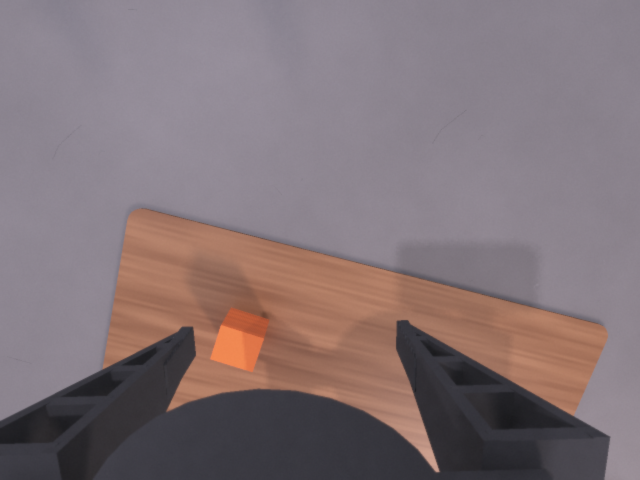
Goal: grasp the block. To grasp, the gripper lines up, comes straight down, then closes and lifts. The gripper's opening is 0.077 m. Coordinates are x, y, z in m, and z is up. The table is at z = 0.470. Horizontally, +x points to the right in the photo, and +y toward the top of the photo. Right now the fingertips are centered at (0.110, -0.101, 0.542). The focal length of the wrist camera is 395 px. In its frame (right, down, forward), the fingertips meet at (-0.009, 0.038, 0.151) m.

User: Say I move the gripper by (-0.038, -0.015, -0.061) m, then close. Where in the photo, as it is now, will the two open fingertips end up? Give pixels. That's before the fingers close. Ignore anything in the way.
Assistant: (160, 315) and (302, 311)

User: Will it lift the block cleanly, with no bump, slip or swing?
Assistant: No

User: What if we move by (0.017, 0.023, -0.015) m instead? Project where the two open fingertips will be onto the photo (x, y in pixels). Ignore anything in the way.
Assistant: (245, 271) and (433, 266)

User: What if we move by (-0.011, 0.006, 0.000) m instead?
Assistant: (166, 326) and (368, 321)
